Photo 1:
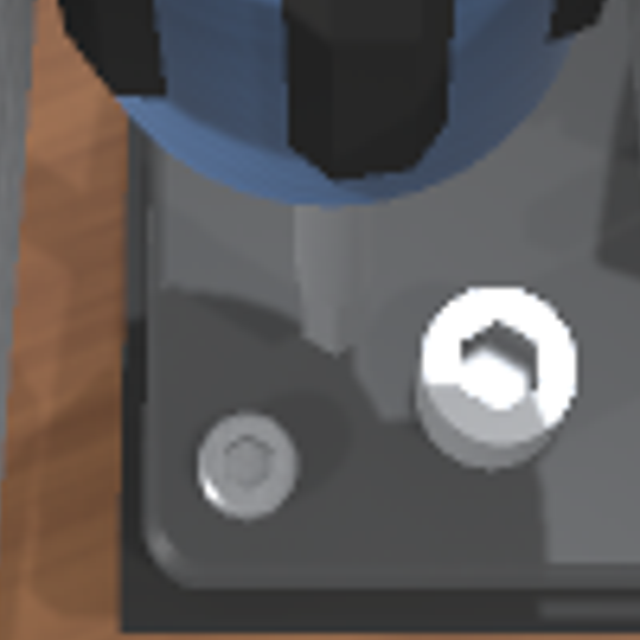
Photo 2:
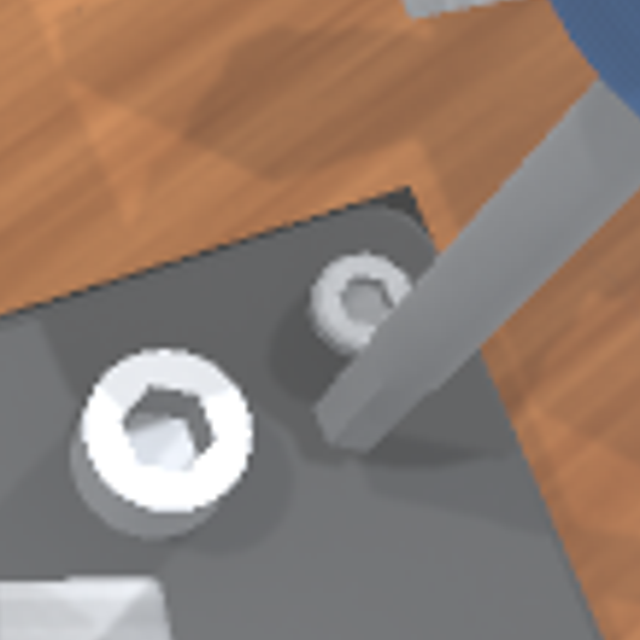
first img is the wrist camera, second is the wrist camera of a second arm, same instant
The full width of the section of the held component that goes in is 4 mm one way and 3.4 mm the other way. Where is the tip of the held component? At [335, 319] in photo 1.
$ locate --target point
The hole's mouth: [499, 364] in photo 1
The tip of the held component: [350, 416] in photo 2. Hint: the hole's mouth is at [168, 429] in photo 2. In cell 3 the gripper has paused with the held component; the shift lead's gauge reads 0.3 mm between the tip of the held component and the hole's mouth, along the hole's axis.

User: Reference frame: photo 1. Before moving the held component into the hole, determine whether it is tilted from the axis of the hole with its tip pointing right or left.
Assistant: Right

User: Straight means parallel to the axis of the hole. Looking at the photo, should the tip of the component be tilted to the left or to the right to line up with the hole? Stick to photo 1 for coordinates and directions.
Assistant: To the left.

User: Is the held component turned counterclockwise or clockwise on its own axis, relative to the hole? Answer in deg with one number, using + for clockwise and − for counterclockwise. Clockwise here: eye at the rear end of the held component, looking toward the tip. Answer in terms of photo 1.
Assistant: -0.2

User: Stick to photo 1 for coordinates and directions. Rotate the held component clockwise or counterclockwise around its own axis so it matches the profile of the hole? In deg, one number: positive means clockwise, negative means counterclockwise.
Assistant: +0.2
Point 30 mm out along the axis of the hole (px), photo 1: [567, 199]
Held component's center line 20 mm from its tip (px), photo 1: [333, 209]
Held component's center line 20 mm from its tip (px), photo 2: [478, 282]
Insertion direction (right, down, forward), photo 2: [-0.09, 0.32, 0.94]
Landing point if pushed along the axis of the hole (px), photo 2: [349, 418]
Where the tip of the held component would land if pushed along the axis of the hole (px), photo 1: [335, 320]

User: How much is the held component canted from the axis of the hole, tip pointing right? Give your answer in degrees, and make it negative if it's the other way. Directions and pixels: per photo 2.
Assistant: -3.7

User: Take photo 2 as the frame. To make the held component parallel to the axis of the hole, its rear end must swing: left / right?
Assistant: Left
